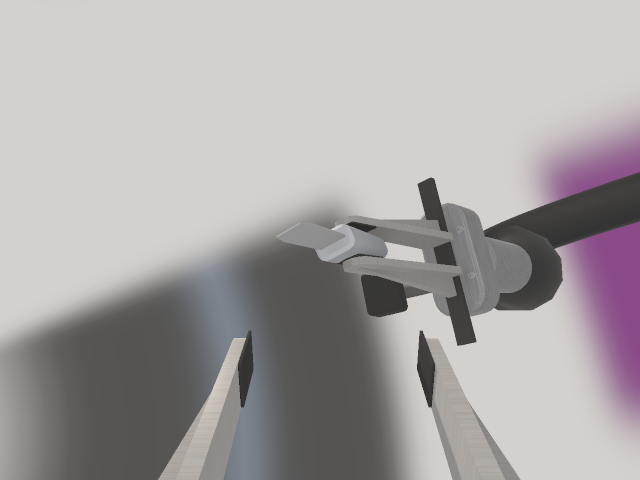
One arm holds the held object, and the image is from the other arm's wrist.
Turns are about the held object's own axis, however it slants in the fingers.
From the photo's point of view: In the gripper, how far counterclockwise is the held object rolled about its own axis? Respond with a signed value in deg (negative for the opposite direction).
+12
